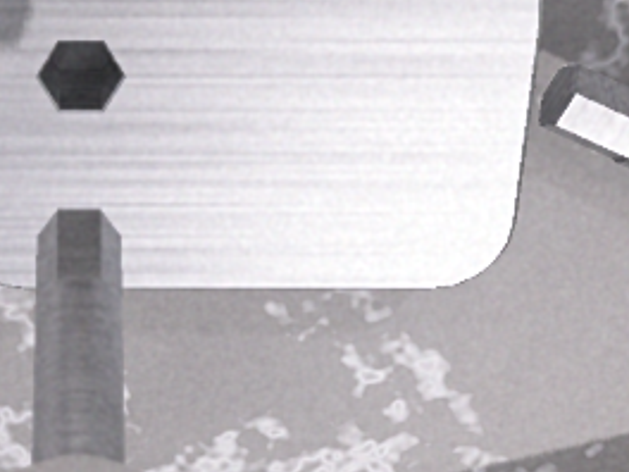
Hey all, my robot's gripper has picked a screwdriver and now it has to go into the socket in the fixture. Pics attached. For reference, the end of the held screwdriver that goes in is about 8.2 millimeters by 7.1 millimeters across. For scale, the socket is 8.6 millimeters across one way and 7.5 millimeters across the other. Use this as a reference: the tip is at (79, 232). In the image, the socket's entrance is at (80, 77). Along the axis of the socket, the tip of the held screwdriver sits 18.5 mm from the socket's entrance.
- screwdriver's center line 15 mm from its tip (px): (78, 344)
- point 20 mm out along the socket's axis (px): (81, 166)
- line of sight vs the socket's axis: 24 degrees
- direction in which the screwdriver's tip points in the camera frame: [0.00, -0.74, 0.68]
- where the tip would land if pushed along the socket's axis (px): (78, 146)

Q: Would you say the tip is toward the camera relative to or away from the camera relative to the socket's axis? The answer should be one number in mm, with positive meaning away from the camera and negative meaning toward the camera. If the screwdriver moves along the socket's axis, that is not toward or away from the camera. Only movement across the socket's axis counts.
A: +7.9

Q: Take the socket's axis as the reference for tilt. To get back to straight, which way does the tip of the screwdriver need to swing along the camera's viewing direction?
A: Away from the camera

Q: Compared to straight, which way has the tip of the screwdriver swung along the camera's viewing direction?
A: Toward the camera

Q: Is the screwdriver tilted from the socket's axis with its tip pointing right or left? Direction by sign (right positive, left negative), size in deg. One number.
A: 0
